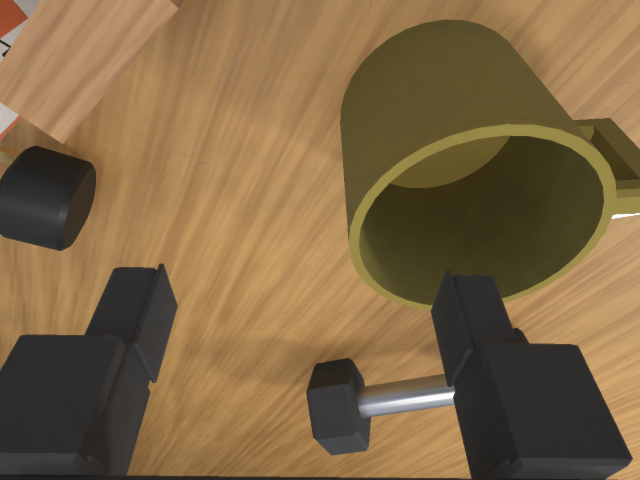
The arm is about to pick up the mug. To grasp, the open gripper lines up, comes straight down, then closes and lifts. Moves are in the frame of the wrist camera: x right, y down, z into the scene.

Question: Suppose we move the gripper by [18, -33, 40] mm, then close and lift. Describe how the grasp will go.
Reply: It's held firmly, and lifts cleanly.

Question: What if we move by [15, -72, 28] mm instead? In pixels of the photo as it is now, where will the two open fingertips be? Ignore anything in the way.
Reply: [240, 78] and [457, 86]

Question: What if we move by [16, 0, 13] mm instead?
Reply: [235, 281] and [475, 286]

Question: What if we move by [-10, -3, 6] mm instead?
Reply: [146, 275] and [400, 280]

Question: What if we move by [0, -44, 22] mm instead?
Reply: [193, 152] and [420, 159]

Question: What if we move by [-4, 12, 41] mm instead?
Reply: [199, 304] and [399, 308]

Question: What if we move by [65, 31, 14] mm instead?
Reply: [384, 375] and [620, 379]

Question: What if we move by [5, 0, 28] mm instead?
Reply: [211, 277] and [429, 282]
